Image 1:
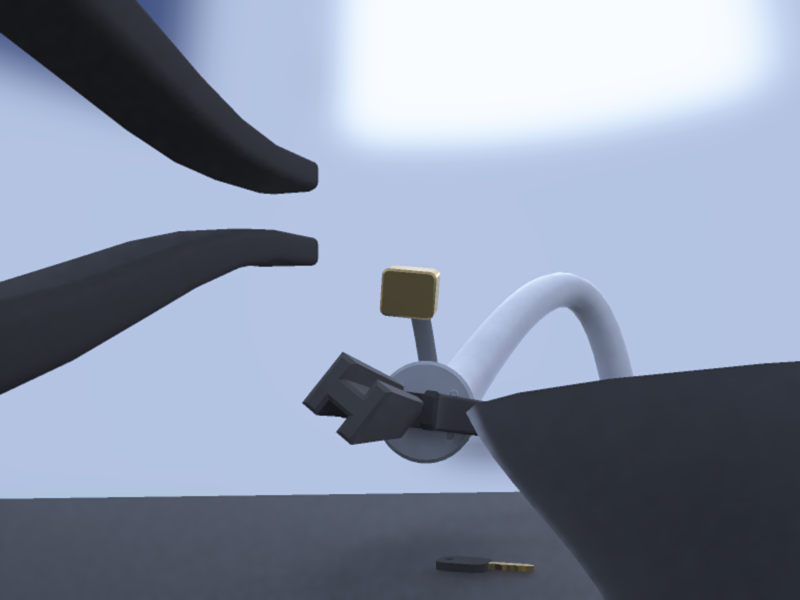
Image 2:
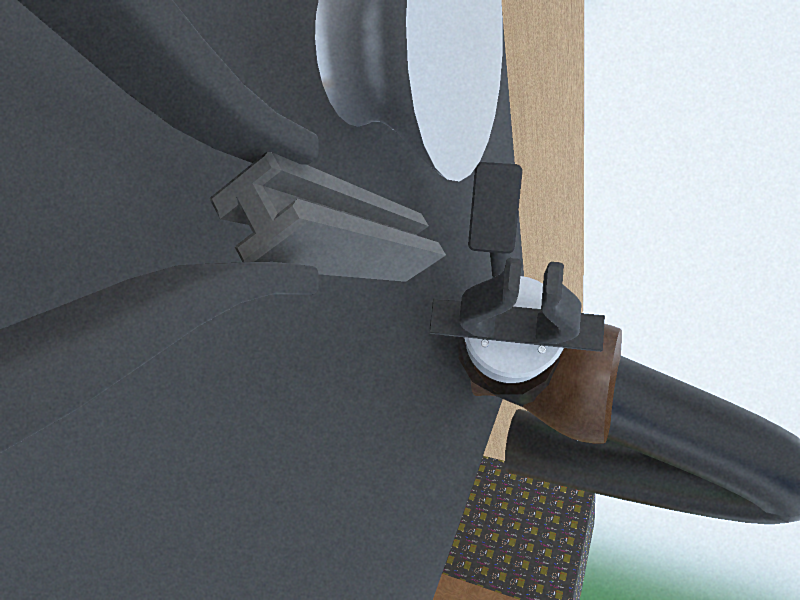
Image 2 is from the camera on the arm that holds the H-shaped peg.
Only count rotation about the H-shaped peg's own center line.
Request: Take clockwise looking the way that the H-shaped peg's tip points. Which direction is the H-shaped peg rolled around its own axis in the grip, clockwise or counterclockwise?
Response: counterclockwise
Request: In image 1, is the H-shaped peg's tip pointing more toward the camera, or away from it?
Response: toward
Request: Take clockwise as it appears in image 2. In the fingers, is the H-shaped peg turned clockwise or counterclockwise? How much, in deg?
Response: 31.4° counterclockwise
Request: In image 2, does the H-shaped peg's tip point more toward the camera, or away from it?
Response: away
